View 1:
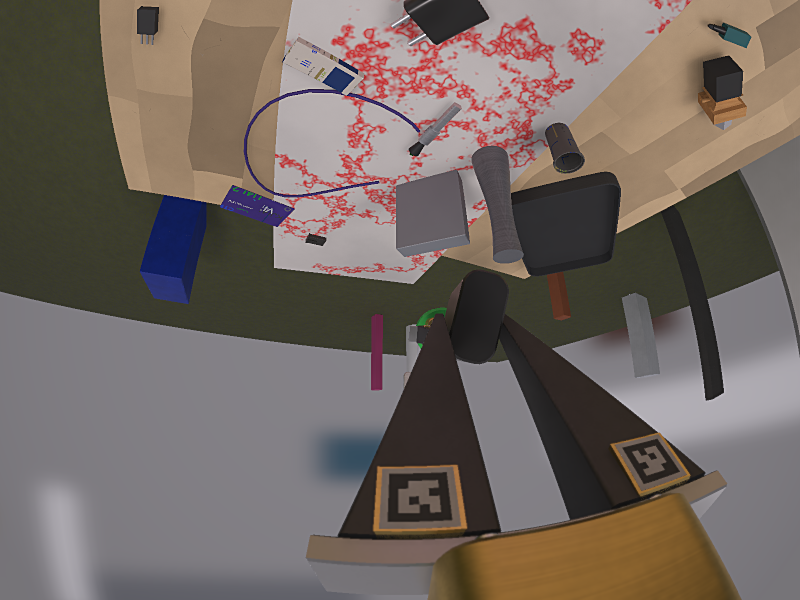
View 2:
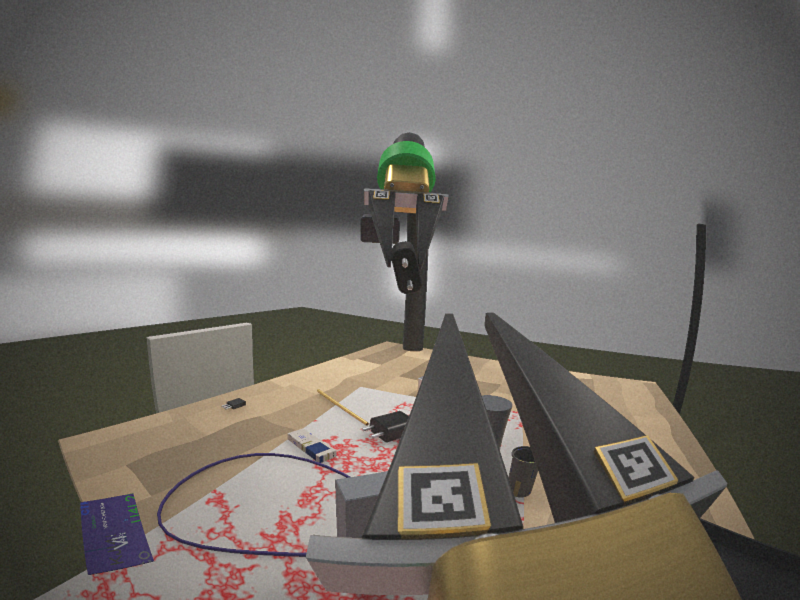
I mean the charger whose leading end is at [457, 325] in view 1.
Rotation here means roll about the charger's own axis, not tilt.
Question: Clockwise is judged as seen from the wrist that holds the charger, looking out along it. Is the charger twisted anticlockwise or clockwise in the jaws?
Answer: clockwise

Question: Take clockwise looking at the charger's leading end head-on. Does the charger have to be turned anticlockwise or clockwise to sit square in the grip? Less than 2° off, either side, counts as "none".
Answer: clockwise

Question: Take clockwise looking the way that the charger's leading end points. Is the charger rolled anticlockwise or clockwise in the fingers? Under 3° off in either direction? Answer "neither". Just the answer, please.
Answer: clockwise

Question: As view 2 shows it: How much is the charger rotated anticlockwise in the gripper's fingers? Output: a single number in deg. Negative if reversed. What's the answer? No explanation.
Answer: 16
